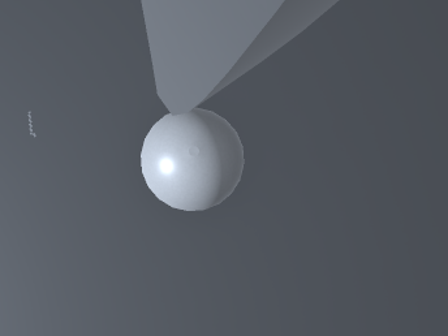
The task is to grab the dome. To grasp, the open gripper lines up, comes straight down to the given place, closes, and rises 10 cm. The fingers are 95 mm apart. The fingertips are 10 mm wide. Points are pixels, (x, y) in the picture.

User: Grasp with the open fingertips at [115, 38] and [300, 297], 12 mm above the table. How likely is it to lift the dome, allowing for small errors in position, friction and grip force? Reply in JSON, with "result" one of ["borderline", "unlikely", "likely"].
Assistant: {"result": "unlikely"}
